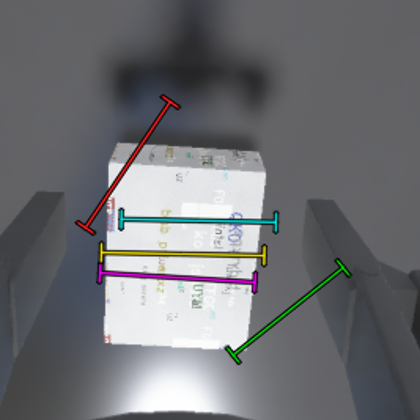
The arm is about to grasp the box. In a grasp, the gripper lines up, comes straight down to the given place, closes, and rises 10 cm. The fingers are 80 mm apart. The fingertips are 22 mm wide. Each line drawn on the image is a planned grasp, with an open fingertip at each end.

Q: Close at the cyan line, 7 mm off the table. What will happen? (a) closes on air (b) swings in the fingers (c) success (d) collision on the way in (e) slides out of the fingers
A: d
